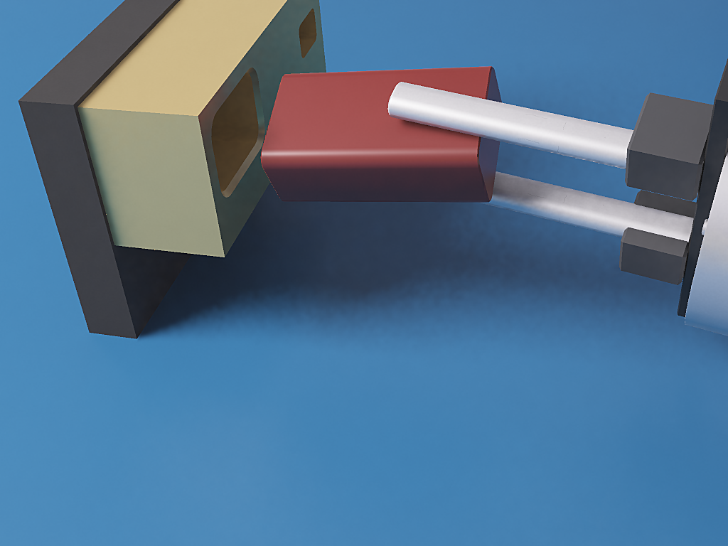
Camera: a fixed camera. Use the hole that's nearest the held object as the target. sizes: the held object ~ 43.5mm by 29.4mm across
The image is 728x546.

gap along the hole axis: 18.2 mm
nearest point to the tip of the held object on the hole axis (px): [284, 135]
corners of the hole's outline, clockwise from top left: [254, 66], [264, 137], [224, 198], [211, 125]
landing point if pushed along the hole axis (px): [239, 134]
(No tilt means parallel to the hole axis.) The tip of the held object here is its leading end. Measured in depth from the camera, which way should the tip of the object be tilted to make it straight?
Toward the camera
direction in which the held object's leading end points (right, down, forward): [-0.95, -0.02, 0.31]
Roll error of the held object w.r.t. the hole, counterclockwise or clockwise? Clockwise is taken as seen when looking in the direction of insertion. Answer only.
counterclockwise
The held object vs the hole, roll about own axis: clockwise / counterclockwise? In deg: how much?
22° counterclockwise
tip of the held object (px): [283, 137]
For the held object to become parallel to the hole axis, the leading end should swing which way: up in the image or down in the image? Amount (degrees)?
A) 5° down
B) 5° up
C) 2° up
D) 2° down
B
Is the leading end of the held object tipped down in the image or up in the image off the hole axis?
down
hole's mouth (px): [239, 131]
